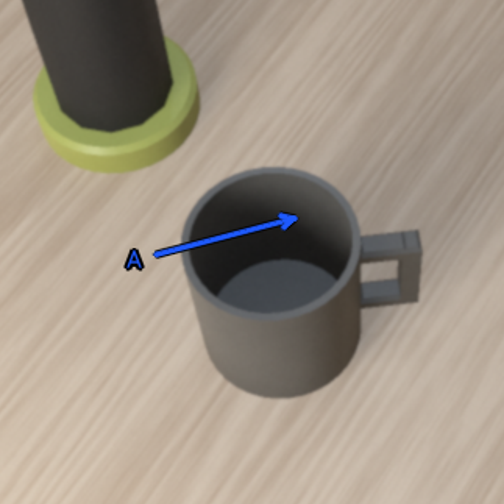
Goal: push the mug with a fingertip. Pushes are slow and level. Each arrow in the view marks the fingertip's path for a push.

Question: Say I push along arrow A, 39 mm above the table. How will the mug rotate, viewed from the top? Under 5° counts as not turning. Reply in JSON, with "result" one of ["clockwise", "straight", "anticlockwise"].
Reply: {"result": "clockwise"}
